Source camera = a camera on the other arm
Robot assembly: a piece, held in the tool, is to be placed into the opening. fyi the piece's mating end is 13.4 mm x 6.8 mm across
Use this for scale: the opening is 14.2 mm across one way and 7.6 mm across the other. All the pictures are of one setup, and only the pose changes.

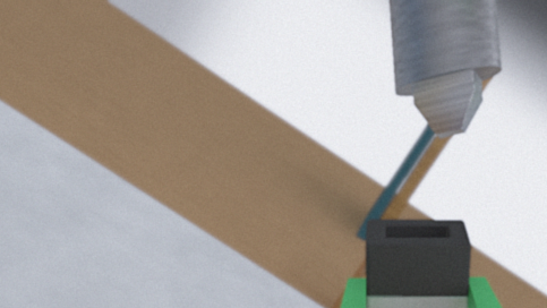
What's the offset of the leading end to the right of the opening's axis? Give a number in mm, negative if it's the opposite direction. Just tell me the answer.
6.5
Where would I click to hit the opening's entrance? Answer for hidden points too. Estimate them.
(417, 230)
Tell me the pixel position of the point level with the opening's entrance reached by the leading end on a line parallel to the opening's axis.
(446, 231)
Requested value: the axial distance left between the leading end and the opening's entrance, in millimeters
21.8

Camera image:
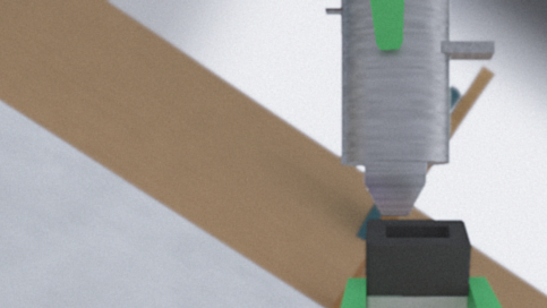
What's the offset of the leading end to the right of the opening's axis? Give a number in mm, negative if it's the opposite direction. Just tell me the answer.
-4.8
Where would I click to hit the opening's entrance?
(417, 230)
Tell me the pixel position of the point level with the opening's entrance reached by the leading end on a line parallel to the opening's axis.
(395, 233)
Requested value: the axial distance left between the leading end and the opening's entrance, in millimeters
4.2
